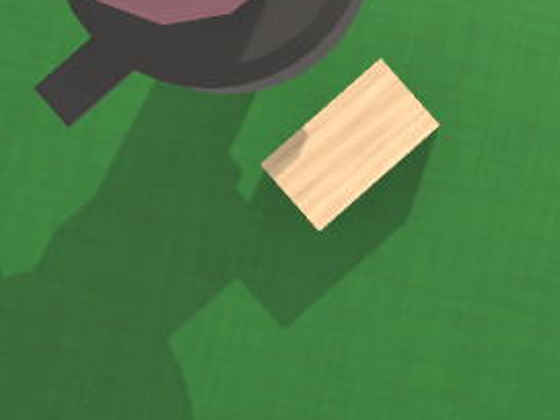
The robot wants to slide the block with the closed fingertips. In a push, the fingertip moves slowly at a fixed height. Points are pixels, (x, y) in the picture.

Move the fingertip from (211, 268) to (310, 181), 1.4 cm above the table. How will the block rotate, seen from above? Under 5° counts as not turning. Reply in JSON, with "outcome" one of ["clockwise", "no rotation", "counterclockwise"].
{"outcome": "no rotation"}
